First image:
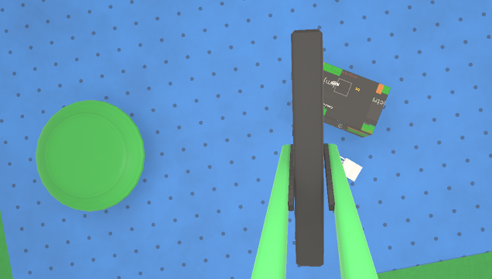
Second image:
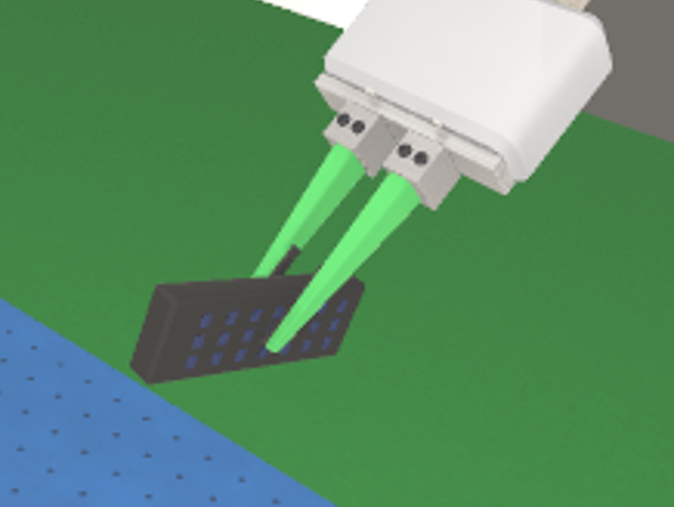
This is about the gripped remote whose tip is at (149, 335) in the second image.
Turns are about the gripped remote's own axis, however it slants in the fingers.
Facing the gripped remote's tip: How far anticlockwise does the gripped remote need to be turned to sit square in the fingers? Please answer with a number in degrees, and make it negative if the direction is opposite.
4
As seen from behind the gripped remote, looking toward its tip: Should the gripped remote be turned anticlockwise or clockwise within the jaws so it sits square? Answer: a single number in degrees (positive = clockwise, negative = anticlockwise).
4
